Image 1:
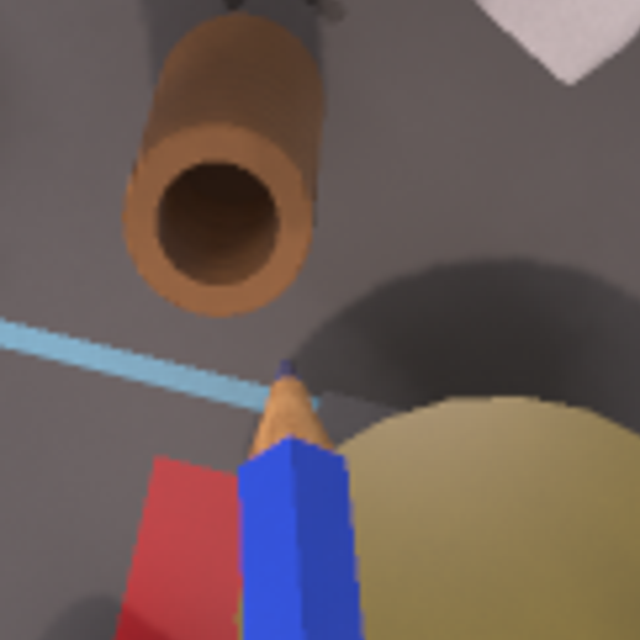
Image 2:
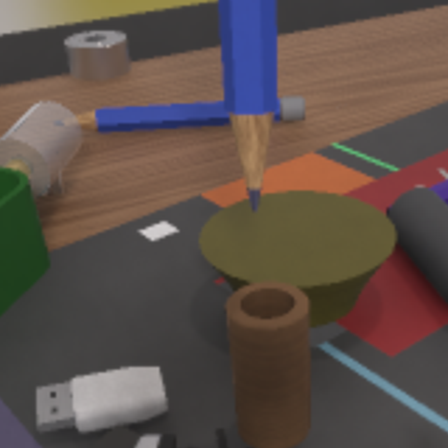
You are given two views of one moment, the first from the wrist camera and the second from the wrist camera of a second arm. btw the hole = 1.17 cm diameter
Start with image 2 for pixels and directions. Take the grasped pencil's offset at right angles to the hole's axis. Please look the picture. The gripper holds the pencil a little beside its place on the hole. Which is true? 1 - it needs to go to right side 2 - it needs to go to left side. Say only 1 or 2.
1

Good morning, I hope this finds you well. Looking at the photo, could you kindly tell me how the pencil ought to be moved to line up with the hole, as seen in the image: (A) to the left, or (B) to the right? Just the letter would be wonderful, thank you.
B

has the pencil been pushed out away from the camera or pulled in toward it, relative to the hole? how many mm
pushed out away from the camera, 9.5 mm

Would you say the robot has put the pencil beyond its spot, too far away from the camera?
Yes

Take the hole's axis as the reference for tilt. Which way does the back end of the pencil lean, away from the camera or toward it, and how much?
Away from the camera, 9 degrees.
